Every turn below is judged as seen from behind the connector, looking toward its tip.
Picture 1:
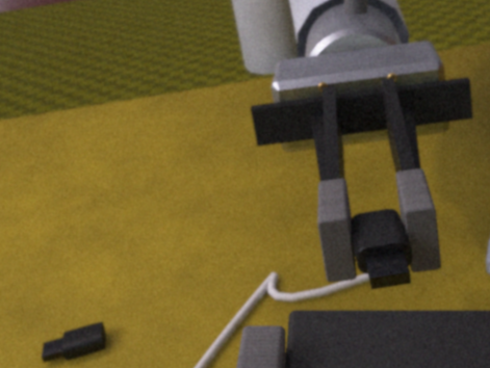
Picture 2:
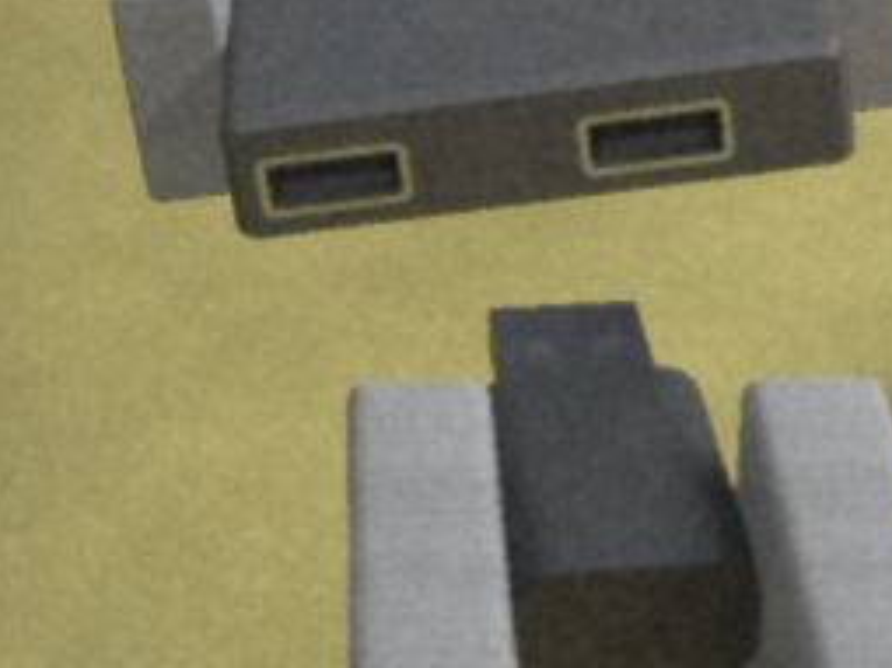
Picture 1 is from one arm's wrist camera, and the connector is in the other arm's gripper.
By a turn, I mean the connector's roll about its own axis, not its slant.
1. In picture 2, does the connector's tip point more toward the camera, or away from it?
away
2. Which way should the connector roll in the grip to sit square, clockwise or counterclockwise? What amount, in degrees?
0.0°
